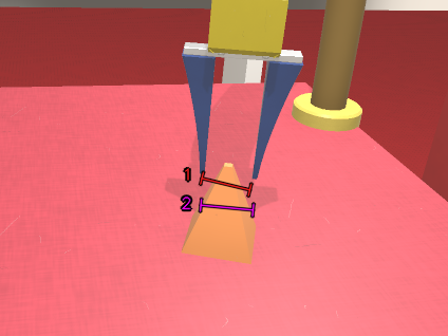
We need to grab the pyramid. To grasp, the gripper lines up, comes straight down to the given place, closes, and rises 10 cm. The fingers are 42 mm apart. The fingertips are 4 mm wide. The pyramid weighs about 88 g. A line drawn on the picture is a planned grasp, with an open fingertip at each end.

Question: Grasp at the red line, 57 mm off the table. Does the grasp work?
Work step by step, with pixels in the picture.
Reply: Open fingertips: (201, 178) and (249, 189)
Way in: clear.
The fingers overlap it by 17 mm from their tips.
Width at the pads: 18 mm
Once gripped, the pads press on it about 20° from head-on.
Weight: about 88 g
Center of mass: (222, 219), 3 mm horizontally from the middle of where it's gripped
The pads can hold that.
Answer: Yes.
